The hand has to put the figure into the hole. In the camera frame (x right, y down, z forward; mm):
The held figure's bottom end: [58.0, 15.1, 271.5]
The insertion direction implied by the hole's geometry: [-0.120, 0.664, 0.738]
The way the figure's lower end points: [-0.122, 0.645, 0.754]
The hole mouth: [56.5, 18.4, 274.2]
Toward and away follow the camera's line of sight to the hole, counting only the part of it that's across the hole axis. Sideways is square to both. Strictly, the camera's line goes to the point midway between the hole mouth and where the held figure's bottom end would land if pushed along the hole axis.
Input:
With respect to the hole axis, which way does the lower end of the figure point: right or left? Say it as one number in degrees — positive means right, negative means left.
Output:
-0.7

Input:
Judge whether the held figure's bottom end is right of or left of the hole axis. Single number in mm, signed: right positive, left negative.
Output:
+1

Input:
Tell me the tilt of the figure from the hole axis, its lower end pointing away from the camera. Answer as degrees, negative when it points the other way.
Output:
+1.2

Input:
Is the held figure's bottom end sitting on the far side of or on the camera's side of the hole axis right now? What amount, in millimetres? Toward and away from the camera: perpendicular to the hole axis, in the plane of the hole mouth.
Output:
far side, 1 mm
